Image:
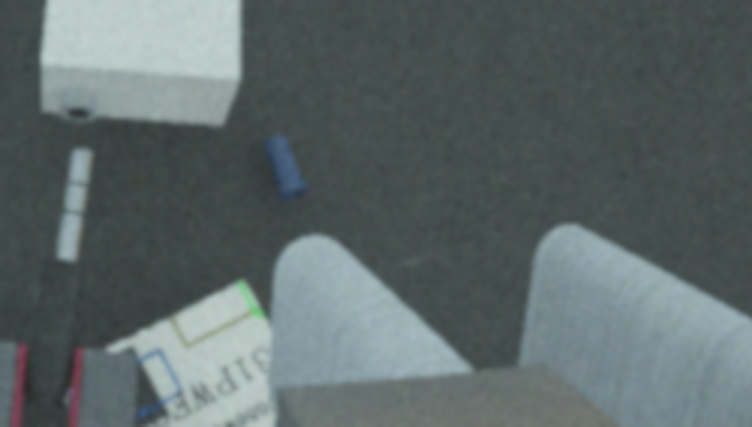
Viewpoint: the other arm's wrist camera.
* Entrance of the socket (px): x=78, y=113
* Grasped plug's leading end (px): x=83, y=151
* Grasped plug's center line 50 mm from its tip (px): x=53, y=343
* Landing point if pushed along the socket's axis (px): x=87, y=101

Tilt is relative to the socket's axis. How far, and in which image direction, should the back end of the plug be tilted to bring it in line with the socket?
4° to the right

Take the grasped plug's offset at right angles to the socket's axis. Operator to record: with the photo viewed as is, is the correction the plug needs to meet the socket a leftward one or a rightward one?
Leftward

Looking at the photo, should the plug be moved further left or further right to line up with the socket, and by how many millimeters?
Further left, 2.1 mm

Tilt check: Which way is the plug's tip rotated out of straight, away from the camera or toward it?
The tip is rotated 7° toward the camera.

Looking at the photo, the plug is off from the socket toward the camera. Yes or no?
Yes

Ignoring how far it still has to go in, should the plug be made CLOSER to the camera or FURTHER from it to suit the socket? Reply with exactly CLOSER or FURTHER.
FURTHER
